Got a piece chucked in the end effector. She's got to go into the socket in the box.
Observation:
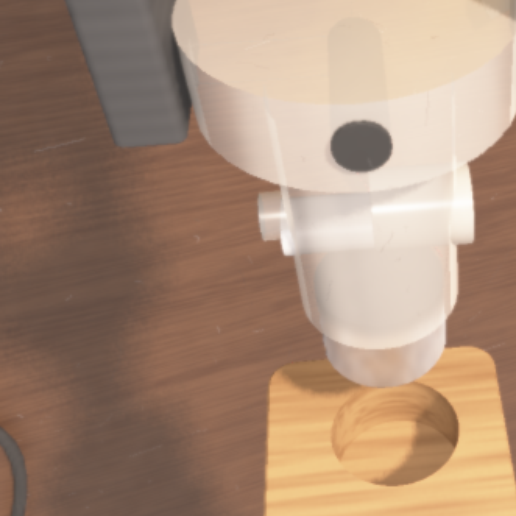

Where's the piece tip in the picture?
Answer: (385, 342)

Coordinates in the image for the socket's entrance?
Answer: (395, 430)

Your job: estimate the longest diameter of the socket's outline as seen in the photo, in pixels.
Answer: 128 px

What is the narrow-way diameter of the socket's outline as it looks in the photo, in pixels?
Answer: 105 px

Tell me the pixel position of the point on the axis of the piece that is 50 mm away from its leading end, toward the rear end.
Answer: (360, 102)

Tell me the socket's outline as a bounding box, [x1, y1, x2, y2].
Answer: [331, 379, 459, 486]

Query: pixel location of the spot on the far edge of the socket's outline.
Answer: (390, 380)

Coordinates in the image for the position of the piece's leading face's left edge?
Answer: (328, 348)

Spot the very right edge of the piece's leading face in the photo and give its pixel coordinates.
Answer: (442, 336)

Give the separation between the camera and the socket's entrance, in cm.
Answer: 17.4 cm

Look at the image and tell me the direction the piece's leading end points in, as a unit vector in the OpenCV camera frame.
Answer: [0.00, 0.68, 0.74]

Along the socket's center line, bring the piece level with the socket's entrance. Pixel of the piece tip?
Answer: (391, 400)

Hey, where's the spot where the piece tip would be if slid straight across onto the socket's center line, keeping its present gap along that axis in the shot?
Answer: (389, 372)

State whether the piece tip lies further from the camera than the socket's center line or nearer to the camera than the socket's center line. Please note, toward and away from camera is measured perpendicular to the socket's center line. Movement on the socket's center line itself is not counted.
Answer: further

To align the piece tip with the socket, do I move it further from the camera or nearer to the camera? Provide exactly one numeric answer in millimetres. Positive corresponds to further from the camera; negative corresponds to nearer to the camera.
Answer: -6.8
